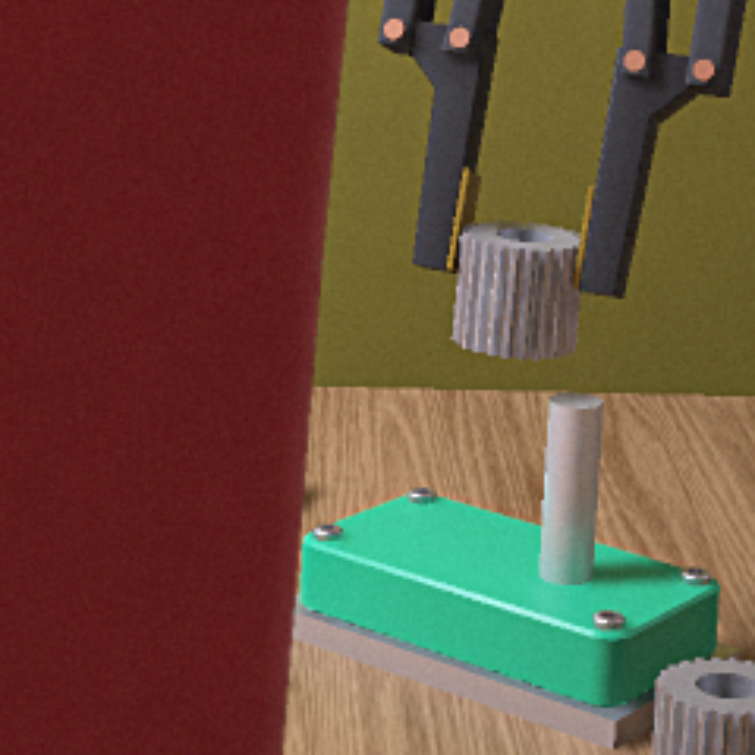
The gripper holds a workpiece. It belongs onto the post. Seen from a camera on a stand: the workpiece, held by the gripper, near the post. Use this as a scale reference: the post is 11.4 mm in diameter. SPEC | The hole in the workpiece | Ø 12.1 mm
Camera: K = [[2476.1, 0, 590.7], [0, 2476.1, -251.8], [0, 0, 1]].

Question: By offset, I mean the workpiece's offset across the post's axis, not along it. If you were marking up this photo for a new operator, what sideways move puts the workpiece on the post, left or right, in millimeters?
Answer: Right, 14 mm

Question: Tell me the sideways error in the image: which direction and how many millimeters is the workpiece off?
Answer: Left, 14 mm

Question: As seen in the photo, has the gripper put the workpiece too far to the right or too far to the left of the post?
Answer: It has put it too far to the left.

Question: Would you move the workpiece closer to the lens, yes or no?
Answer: Yes
